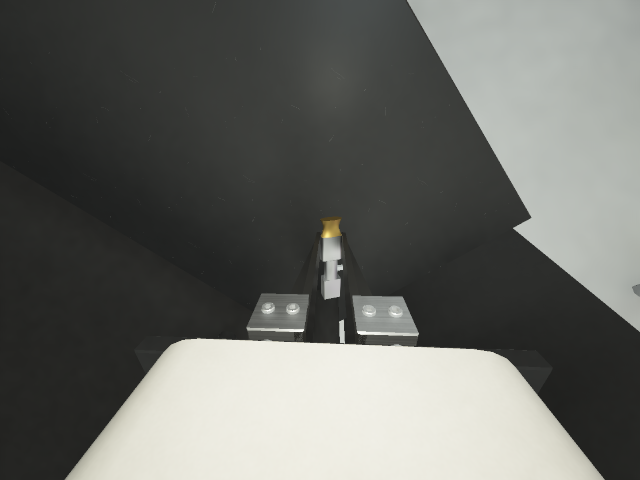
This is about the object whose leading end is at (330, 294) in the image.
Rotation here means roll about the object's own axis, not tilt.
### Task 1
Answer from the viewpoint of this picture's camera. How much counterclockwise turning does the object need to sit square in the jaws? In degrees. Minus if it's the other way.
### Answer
-18

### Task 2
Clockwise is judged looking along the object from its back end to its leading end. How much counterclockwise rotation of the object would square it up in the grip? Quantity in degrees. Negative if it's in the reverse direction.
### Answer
-18

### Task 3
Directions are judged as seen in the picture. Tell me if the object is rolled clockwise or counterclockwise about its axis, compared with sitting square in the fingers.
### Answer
counterclockwise
